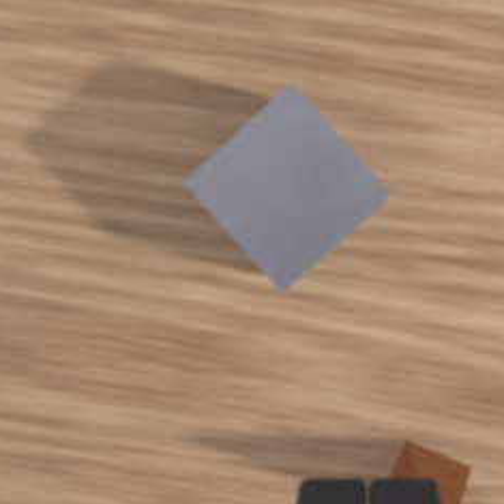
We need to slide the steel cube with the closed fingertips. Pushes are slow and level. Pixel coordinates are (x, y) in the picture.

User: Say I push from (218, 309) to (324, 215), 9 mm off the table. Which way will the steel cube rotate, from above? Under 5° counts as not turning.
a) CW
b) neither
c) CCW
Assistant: c
